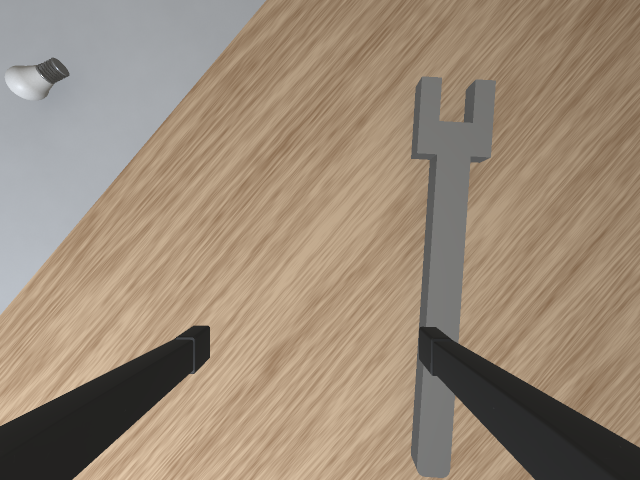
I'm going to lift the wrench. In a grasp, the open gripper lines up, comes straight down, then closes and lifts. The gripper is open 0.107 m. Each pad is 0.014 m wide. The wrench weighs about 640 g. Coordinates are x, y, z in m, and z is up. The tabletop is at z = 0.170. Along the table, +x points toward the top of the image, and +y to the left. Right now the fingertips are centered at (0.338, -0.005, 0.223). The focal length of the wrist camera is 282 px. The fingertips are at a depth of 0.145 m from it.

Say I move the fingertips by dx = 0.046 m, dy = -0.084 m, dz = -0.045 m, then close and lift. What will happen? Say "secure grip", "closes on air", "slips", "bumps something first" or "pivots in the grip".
secure grip
